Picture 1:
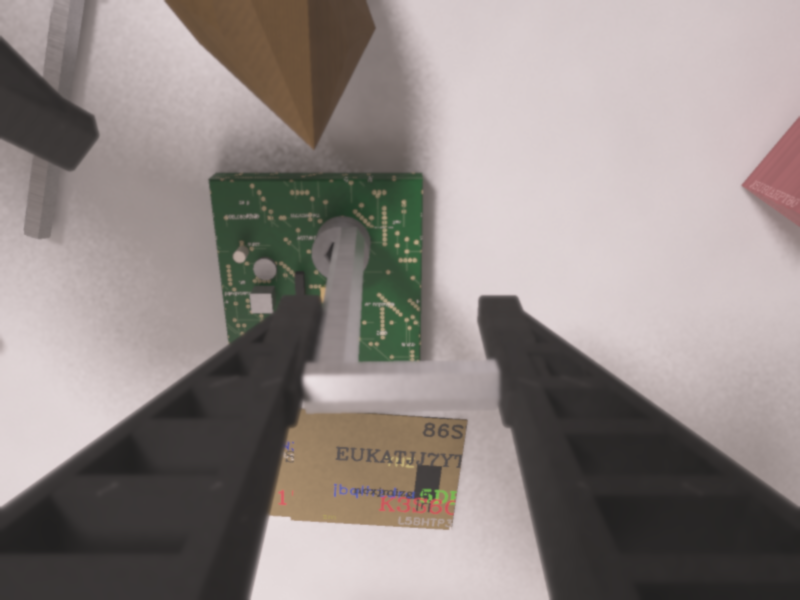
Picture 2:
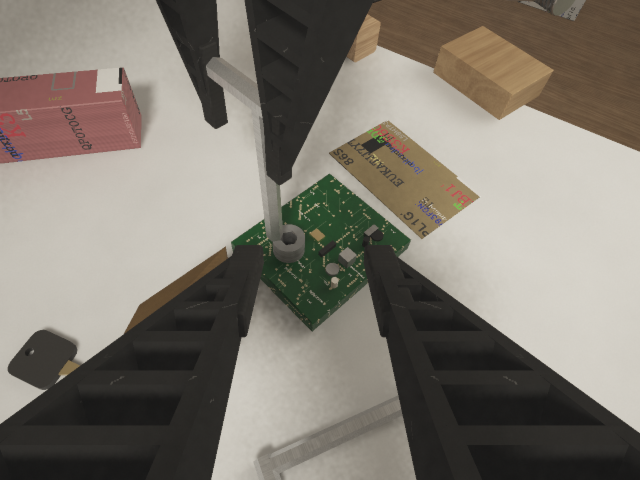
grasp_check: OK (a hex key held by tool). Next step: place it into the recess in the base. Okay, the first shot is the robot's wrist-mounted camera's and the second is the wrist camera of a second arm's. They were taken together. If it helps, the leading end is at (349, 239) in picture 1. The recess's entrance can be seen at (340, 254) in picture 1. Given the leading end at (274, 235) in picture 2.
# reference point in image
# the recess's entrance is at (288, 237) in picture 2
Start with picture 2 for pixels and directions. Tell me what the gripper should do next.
Shift the hex key 7 mm right and 1 mm away from the camera. Then push it straight in.

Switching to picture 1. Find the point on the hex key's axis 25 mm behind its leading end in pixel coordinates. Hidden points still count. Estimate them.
(346, 270)

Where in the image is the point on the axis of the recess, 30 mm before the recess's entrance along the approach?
(330, 293)

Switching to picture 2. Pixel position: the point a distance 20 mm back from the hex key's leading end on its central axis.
(272, 211)

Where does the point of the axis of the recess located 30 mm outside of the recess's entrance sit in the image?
(288, 201)

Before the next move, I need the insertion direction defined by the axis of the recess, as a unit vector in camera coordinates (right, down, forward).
[-0.04, 0.54, 0.84]

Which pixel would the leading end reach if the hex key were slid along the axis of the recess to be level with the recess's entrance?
(275, 240)

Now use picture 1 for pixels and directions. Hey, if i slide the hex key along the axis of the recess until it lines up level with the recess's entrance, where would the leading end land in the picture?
(351, 234)
